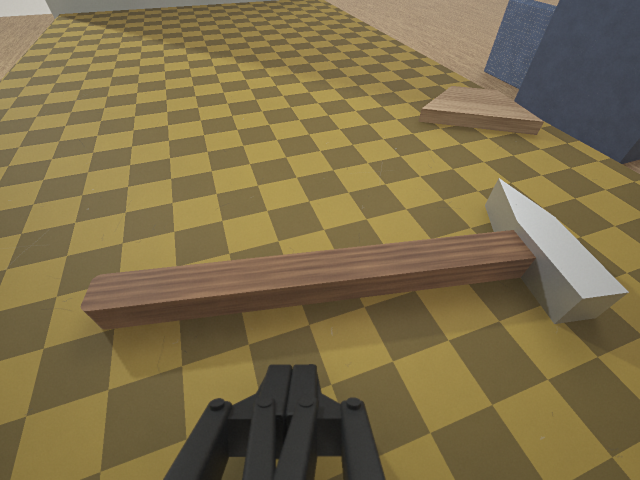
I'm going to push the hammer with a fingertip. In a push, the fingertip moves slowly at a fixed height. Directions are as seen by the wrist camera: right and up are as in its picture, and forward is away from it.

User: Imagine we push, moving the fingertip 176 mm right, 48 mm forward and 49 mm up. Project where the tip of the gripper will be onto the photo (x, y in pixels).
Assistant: [613, 255]

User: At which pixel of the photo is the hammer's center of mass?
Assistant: [512, 255]

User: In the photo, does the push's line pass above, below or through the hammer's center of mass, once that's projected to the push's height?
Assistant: Below it

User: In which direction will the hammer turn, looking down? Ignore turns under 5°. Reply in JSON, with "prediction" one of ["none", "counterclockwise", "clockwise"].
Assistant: {"prediction": "counterclockwise"}

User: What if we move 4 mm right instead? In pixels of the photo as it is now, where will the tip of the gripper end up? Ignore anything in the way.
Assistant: [301, 381]
